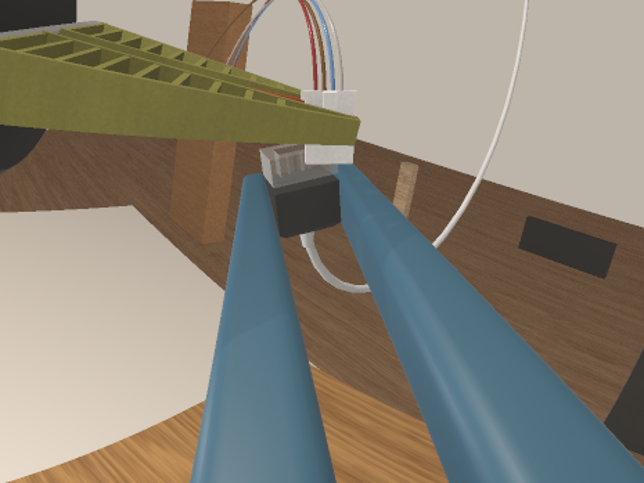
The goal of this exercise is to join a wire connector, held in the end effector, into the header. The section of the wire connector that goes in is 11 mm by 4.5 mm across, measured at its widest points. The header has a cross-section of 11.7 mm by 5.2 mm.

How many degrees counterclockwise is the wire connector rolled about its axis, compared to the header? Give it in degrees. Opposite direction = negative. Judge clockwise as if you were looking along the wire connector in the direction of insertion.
-14.8

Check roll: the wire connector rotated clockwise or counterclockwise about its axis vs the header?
clockwise

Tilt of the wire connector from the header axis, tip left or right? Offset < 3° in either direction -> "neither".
left

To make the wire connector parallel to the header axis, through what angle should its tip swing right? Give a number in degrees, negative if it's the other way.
7.1

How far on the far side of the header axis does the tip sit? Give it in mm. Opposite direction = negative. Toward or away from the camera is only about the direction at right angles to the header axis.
-18.7

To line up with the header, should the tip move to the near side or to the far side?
far side

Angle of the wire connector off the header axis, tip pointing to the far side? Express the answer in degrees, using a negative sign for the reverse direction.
-9.4

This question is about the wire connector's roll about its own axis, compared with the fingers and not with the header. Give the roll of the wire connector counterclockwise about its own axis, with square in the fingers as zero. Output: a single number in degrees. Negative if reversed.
-0.6

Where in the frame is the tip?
(328, 162)

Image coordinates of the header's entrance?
(296, 147)

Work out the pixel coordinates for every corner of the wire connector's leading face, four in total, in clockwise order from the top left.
(304, 161), (350, 160), (353, 164), (305, 164)

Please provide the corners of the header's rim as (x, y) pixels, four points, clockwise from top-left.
(273, 149), (314, 141), (320, 145), (278, 154)

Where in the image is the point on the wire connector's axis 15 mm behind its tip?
(328, 98)

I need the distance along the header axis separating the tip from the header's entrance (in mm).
1.1 mm

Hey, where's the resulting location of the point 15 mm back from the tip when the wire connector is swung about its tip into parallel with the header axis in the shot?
(321, 100)

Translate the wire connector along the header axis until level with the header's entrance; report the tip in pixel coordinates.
(328, 167)
